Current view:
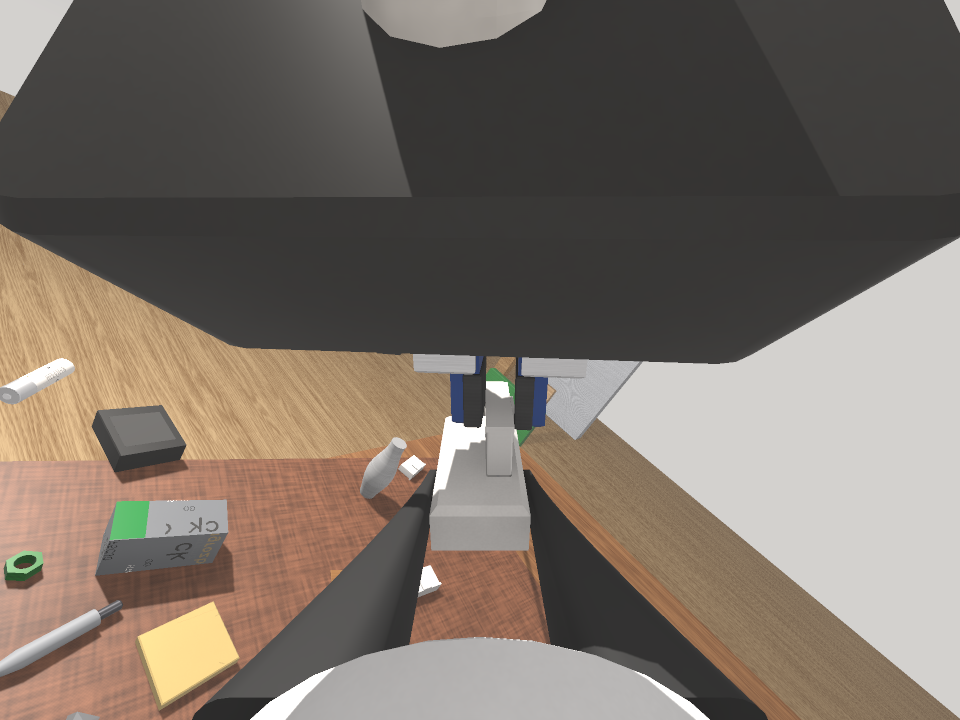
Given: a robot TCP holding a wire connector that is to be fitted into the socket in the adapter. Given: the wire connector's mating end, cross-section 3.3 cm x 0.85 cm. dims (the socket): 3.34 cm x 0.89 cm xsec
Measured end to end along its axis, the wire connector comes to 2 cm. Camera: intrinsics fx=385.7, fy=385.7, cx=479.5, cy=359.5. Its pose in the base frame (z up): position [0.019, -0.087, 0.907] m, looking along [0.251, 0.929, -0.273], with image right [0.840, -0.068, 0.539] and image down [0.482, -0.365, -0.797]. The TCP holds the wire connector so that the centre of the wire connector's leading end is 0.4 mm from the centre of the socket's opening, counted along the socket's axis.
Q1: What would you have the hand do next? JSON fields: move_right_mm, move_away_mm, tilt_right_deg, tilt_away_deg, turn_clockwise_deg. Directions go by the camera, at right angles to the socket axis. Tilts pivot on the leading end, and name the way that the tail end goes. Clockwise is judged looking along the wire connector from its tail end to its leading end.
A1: {"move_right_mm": 0.0, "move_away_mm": -0.1, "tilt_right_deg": 0, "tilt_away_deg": 0, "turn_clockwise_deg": 0}
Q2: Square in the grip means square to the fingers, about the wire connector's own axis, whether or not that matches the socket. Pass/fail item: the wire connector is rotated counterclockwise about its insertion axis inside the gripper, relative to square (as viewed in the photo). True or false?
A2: True
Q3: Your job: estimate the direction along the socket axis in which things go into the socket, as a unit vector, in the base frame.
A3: [0.54, 0.00, -0.84]
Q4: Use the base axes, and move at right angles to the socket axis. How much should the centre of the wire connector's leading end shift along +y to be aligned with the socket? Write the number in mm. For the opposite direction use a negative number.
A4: -0.1
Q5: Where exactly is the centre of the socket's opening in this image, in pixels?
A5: (497, 448)
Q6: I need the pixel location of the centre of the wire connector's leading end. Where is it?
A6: (497, 447)
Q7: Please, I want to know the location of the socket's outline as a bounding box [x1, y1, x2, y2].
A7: [484, 425, 512, 477]
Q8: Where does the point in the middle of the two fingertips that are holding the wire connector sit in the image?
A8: (498, 413)
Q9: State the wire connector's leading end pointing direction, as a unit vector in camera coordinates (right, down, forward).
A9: [0.00, 0.93, 0.37]
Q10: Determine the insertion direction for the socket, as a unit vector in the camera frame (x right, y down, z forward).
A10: [0.00, 0.93, 0.37]
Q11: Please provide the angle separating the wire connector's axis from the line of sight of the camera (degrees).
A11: 56°
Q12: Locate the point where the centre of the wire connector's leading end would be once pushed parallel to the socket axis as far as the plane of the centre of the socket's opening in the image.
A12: (497, 448)
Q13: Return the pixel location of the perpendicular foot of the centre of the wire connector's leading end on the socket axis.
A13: (497, 447)
